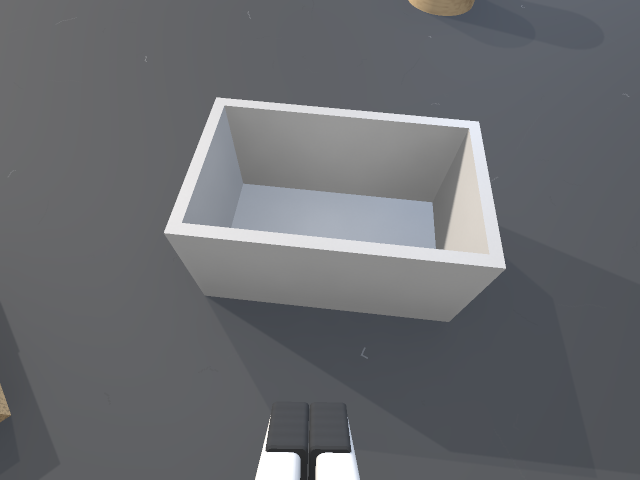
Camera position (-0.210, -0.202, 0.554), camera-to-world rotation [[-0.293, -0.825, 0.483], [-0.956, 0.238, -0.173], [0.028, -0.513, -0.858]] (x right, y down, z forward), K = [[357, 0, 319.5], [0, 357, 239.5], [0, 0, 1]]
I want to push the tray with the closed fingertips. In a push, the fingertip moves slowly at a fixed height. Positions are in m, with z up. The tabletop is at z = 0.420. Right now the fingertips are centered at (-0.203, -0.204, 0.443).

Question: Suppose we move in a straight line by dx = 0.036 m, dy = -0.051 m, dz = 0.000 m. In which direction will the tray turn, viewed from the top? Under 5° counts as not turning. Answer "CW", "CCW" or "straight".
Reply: CCW
